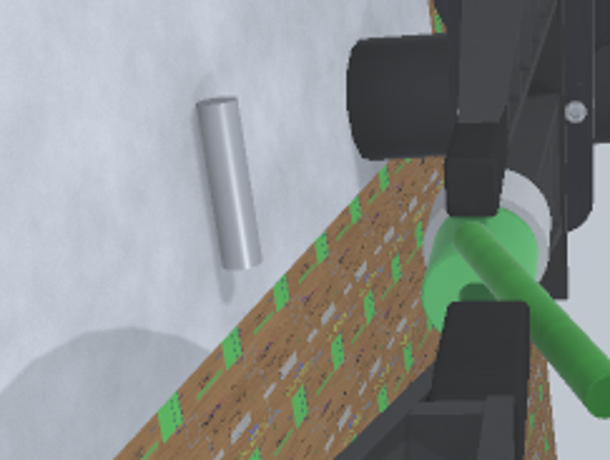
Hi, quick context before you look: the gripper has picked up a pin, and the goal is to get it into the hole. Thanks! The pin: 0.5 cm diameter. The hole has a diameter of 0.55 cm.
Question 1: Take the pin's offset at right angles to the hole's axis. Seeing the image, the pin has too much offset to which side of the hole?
The left

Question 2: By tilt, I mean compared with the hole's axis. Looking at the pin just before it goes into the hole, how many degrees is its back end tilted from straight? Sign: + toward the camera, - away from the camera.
+12.9°

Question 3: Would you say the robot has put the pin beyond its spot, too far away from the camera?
No

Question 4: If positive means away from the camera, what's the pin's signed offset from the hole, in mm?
-10 mm

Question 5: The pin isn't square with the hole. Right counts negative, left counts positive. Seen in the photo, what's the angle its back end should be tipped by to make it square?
18.9°

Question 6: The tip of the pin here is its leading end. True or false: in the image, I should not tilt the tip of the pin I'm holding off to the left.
True

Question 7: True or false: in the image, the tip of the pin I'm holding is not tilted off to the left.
False
